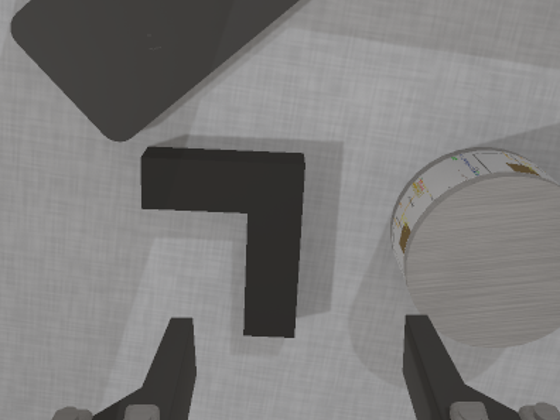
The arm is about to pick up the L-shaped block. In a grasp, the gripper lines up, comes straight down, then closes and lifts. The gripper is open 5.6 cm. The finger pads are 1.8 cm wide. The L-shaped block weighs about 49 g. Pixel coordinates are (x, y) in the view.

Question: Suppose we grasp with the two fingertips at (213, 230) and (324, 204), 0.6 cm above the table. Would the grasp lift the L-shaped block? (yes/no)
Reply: yes
